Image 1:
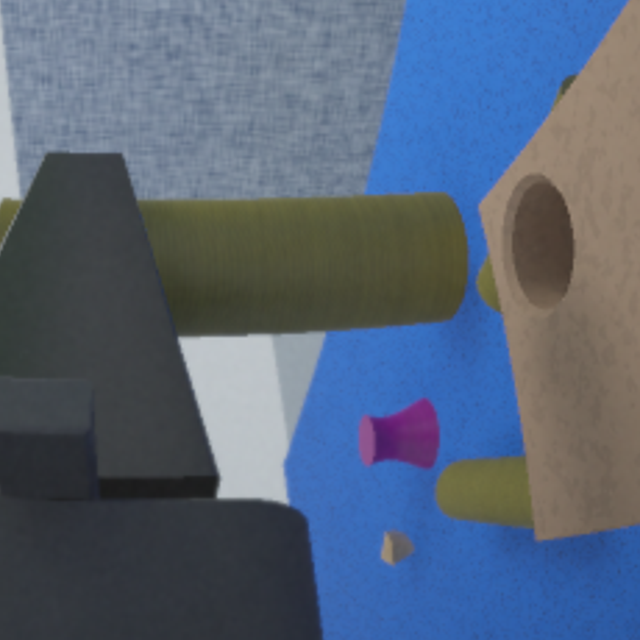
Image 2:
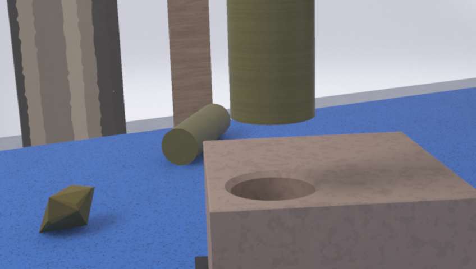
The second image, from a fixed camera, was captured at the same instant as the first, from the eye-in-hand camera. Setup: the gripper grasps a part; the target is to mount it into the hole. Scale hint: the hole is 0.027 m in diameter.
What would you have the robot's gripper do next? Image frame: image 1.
It's lined up and straight, so guide it straight in.
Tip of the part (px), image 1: (440, 256)
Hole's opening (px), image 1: (535, 246)
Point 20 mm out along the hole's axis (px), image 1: (451, 254)
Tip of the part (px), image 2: (272, 115)
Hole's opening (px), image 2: (272, 184)
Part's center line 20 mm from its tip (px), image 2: (271, 50)
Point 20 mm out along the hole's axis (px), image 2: (271, 123)
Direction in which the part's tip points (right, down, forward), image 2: [0.03, 0.97, 0.24]
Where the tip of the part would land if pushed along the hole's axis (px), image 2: (273, 184)
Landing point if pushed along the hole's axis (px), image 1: (535, 248)
